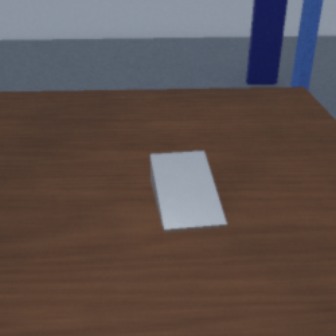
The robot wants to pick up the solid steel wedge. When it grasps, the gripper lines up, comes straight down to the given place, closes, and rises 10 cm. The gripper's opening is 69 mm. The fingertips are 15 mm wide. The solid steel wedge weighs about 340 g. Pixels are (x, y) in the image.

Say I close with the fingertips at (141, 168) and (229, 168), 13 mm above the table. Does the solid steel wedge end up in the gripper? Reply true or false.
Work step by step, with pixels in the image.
Way in: clear.
The fingers overlap it by 10 mm from their tips.
Width at the pads: 44 mm
Once gripped, the pads press on it head-on.
Weight: about 340 g
Center of mass: (183, 186), 20 mm horizontally from the middle of where it's gripped
The pads can hold that.
Answer: true
